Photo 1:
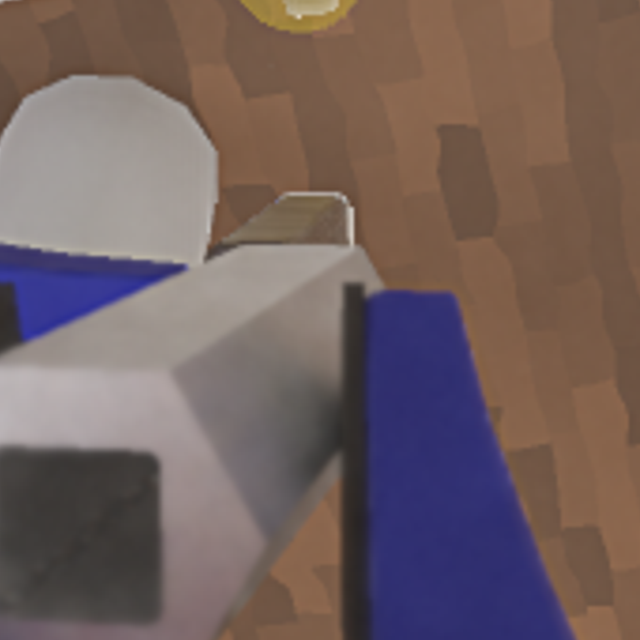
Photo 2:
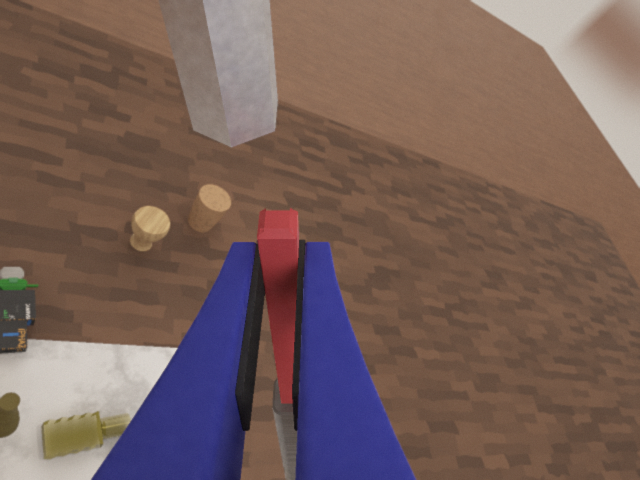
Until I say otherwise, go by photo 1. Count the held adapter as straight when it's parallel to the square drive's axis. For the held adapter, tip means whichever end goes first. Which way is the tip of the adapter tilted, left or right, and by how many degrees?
Right, 5.3 degrees
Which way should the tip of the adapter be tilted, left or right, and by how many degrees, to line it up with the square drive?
Left, 5.3 degrees
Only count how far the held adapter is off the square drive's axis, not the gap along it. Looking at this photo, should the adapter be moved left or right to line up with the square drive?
It should be moved left.
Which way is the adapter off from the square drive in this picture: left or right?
right
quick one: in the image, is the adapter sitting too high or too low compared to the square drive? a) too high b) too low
a
